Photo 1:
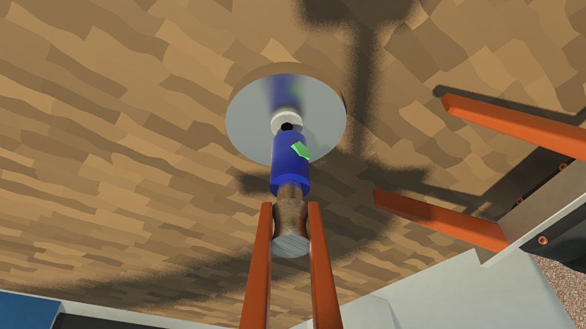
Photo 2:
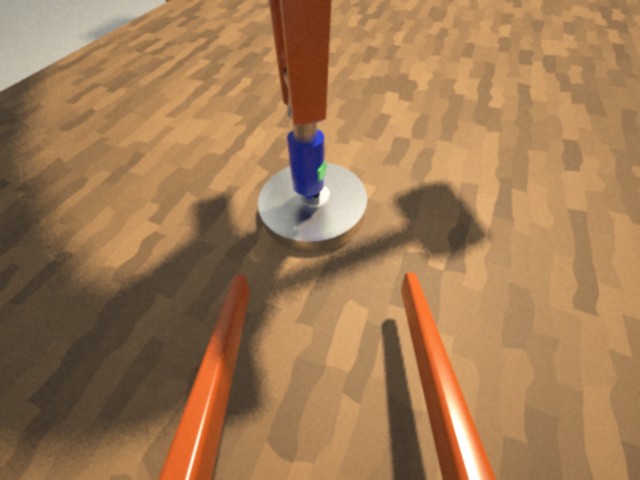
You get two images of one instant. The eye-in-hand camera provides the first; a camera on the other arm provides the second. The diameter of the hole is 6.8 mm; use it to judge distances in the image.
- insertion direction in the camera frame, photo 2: [0.03, 0.59, 0.80]
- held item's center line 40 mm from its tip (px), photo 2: (305, 137)
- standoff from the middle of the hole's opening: 0.8 mm
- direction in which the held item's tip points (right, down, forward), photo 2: [-0.01, 0.64, 0.77]
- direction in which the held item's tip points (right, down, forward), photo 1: [-0.01, -0.69, 0.72]

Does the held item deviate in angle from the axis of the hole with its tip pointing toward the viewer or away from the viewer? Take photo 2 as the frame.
toward

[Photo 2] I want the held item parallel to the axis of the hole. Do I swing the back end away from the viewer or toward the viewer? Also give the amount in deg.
toward, 3 degrees
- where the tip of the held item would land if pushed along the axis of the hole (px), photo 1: (289, 132)
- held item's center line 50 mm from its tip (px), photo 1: (290, 204)
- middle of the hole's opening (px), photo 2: (314, 193)

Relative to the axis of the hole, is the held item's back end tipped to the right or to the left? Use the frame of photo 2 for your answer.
right

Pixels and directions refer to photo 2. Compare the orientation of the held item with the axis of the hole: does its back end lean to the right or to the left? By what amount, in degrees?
right, 3 degrees
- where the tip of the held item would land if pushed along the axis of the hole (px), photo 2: (309, 197)
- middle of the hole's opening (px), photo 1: (286, 127)

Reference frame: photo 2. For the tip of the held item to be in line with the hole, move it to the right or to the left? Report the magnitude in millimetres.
right, 3.8 mm

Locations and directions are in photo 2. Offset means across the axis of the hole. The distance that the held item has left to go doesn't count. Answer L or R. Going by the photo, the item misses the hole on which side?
L
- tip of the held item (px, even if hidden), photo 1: (289, 133)
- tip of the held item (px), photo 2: (308, 196)

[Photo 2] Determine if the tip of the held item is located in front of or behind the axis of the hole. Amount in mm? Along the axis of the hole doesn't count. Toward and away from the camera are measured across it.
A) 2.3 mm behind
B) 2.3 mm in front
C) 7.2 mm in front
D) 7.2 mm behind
B
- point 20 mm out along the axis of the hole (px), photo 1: (288, 153)
